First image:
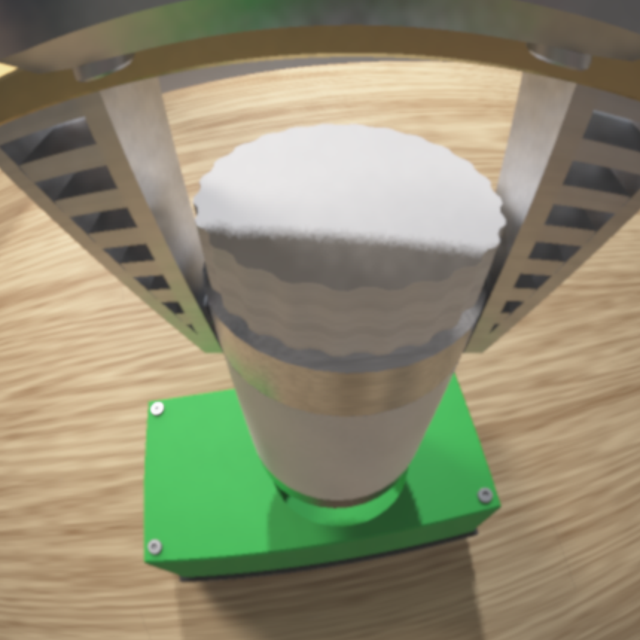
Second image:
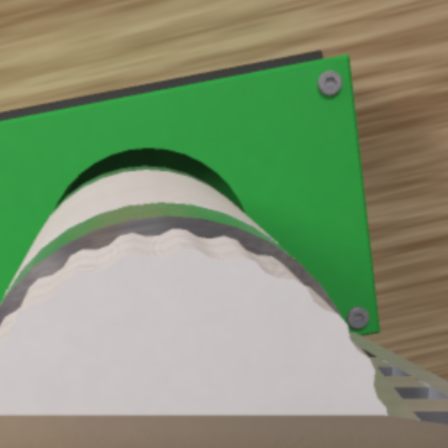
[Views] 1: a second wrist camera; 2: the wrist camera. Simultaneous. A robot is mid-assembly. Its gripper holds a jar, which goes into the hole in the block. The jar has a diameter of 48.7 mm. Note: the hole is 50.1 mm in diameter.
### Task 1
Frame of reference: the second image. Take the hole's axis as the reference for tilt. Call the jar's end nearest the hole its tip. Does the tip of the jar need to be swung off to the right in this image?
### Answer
Yes.
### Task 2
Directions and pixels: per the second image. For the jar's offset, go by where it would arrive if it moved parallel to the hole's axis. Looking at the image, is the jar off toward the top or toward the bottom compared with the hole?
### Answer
It's off toward the bottom of the image.
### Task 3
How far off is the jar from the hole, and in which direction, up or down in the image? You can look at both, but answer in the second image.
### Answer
1 mm down
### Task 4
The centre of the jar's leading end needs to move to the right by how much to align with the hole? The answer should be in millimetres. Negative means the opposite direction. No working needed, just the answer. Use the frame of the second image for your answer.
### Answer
0
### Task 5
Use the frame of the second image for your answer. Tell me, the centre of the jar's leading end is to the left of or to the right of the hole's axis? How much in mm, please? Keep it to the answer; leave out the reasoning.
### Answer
0 mm
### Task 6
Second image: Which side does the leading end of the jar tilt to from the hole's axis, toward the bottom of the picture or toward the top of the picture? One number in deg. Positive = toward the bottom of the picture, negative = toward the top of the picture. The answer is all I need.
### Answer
0
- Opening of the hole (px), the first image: x=339, y=458
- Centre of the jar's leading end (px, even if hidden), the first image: x=335, y=433
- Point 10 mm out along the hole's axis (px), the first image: x=338, y=447
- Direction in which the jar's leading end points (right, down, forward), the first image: [-0.06, 0.57, 0.82]
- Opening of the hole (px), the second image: x=149, y=253
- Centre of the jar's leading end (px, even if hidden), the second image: x=145, y=282
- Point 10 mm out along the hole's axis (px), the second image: x=148, y=262
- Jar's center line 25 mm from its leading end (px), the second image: x=151, y=314
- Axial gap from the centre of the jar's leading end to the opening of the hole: 24 mm
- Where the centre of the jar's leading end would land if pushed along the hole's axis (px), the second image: x=147, y=259
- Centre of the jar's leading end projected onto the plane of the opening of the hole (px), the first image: x=337, y=461
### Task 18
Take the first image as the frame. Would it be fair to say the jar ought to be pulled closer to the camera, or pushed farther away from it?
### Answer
pushed
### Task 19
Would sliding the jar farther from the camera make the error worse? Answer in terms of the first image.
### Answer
No
